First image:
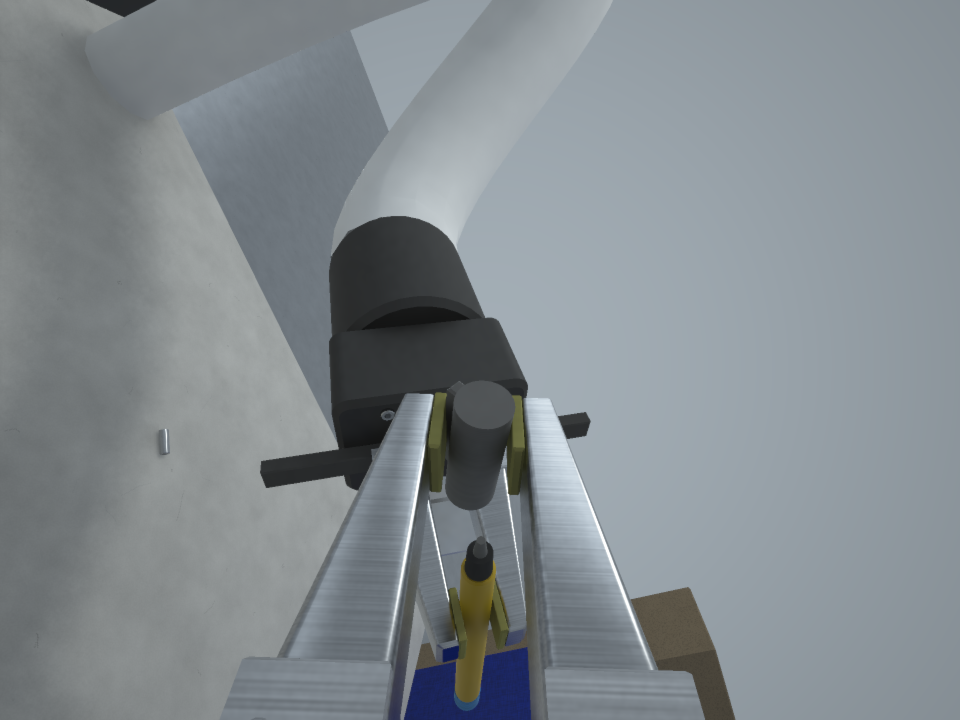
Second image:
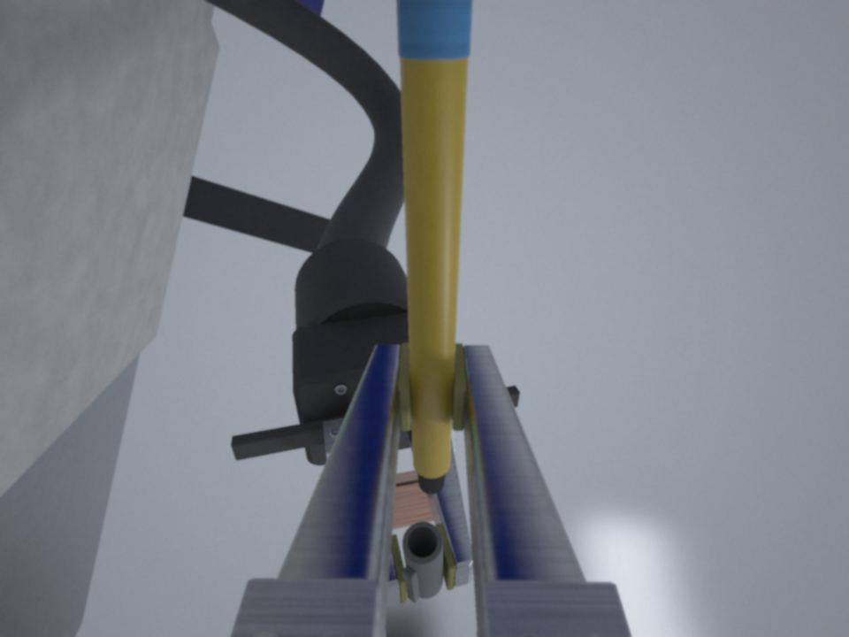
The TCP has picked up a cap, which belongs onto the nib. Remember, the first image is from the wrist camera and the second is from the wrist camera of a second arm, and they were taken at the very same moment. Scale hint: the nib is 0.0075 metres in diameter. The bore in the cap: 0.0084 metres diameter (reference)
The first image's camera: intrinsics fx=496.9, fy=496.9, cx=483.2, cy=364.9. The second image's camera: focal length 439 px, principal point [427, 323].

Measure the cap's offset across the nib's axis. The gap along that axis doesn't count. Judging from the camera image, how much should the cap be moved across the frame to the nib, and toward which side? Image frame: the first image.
3.6 mm toward the right

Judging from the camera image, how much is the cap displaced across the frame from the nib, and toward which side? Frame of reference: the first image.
3.6 mm toward the left

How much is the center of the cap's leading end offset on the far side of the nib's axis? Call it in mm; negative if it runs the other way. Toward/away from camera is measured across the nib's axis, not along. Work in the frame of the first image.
+3.5

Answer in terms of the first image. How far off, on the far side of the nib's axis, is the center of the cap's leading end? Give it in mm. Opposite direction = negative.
+3.5

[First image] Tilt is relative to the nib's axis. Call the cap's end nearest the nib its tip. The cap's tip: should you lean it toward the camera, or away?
toward

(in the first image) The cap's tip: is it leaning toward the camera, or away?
away

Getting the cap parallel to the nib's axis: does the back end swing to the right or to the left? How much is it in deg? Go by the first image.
4° left
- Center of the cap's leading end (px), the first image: [469, 487]
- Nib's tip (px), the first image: [481, 540]
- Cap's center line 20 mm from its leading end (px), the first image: [478, 437]
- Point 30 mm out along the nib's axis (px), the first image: [488, 460]
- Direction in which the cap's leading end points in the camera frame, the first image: [-0.11, 0.68, 0.72]
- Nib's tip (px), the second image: [431, 494]
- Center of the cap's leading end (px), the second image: [422, 541]
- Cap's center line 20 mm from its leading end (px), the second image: [424, 567]
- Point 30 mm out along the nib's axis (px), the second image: [431, 552]
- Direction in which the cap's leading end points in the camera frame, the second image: [-0.02, -0.73, -0.68]
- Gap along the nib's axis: 15.8 mm
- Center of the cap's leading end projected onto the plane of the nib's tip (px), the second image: [422, 509]
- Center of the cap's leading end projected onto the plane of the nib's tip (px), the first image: [467, 526]

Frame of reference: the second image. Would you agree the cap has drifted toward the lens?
Yes

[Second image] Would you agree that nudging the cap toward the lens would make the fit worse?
Yes

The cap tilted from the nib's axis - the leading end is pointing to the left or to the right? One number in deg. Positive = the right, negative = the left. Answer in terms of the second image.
-1
